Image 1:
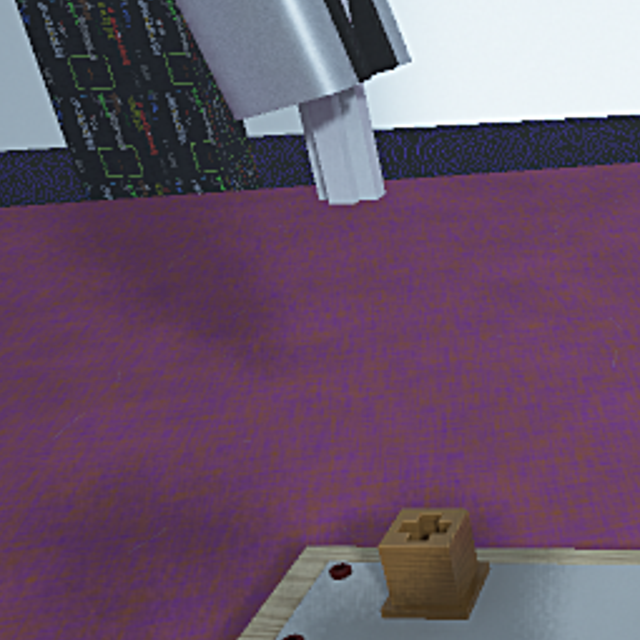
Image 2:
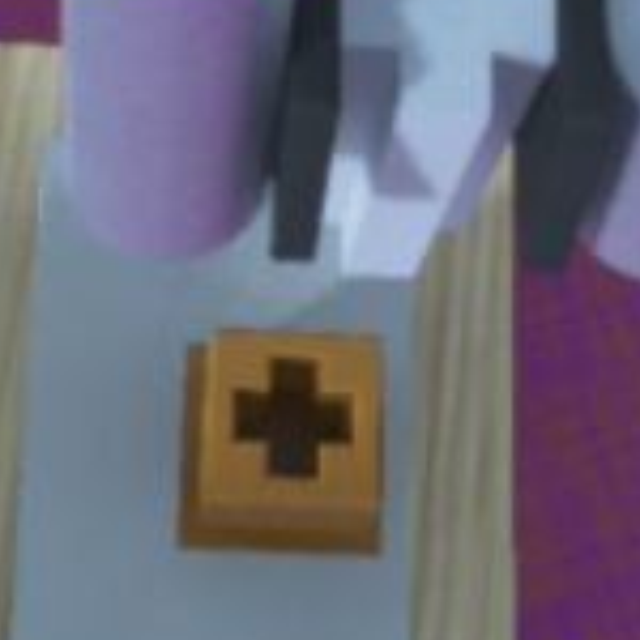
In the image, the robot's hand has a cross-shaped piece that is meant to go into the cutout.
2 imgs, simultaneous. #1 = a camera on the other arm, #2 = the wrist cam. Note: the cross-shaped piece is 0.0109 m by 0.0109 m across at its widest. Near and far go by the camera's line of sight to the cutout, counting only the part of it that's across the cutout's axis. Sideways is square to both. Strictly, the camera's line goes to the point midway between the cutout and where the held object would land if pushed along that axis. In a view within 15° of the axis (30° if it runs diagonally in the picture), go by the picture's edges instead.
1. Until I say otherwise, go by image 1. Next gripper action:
It's lined up and straight, so push it straight in.
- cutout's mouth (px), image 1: (423, 526)
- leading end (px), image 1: (352, 196)
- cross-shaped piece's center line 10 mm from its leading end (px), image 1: (340, 141)
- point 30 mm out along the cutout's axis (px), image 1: (398, 408)
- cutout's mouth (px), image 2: (294, 415)
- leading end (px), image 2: (378, 192)
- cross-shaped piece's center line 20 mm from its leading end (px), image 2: (415, 92)
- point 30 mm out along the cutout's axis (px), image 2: (321, 344)
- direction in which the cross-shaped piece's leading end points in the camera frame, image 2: [-0.05, 0.35, 0.94]
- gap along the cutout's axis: 74.5 mm
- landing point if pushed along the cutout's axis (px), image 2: (293, 415)
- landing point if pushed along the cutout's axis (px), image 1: (423, 526)
